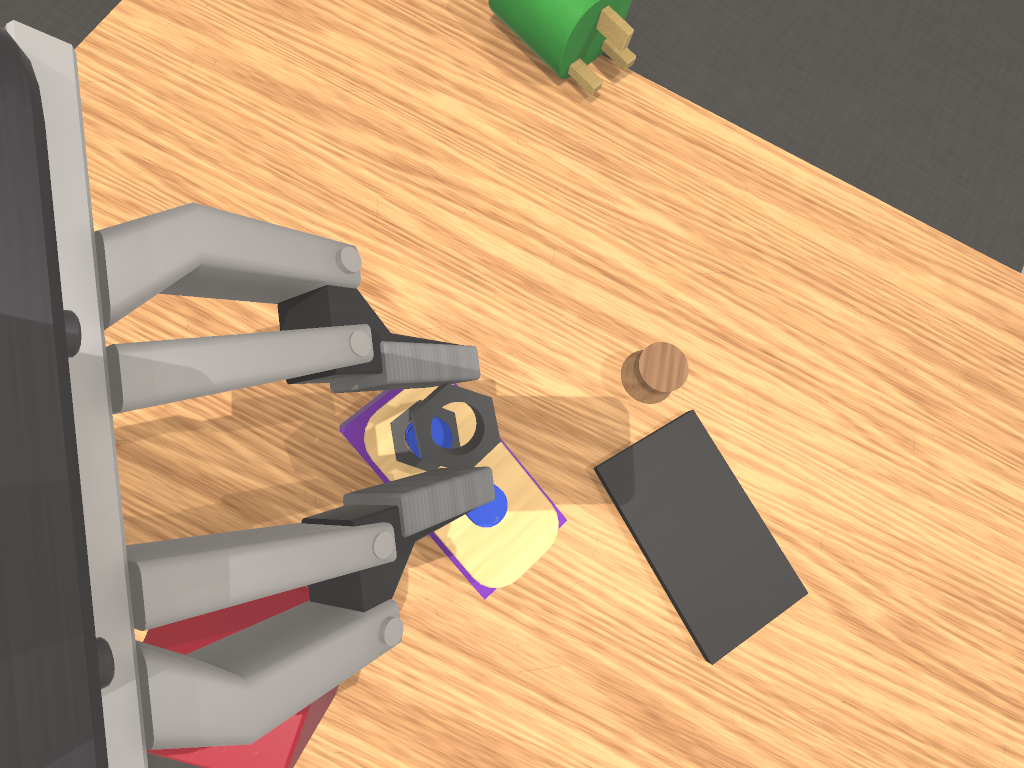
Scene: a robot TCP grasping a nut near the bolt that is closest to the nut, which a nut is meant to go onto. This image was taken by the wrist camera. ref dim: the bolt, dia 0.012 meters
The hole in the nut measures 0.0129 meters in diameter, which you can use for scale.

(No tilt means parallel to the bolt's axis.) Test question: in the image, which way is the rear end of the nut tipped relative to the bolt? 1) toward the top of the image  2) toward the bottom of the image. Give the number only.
2
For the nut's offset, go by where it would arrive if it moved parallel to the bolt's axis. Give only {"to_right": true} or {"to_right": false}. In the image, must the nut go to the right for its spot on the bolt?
{"to_right": false}
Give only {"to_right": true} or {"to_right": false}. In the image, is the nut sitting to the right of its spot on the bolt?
{"to_right": true}
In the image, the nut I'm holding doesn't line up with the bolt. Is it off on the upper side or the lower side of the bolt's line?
upper
